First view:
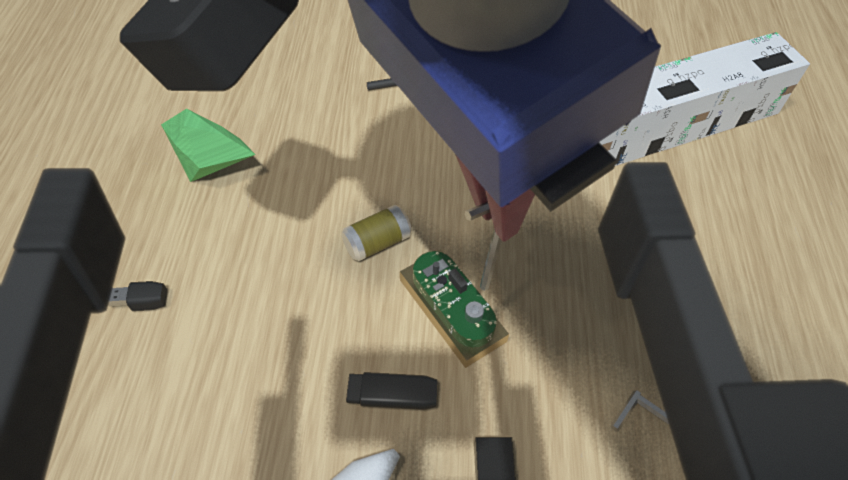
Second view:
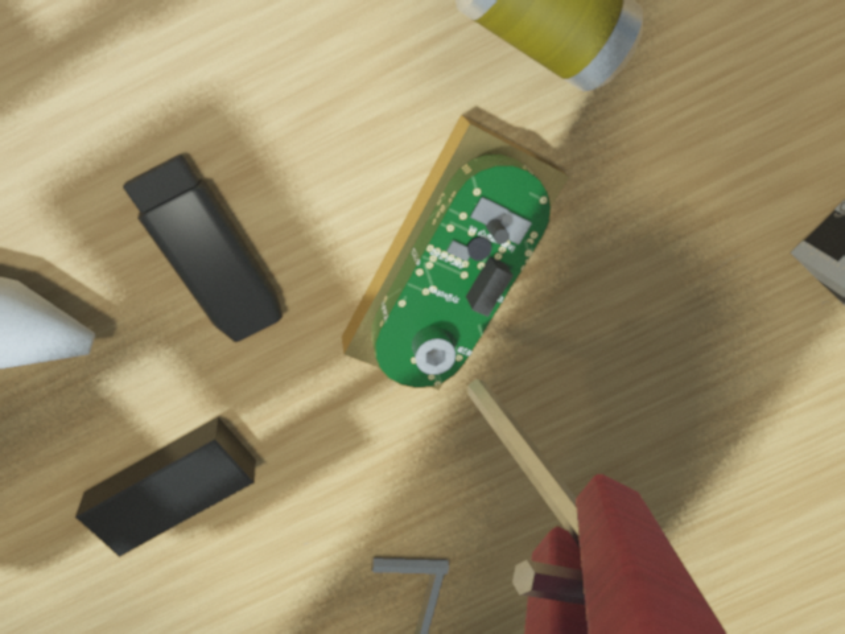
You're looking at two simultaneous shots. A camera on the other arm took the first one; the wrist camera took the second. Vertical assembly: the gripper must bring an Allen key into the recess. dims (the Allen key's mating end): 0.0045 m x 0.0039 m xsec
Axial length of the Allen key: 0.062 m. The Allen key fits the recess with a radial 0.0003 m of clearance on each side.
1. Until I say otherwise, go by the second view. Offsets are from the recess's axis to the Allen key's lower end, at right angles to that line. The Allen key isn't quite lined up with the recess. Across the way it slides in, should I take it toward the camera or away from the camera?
toward
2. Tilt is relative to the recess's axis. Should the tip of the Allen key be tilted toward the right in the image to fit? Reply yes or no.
yes
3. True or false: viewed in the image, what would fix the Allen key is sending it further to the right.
False
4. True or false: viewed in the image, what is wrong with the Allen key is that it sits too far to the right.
True
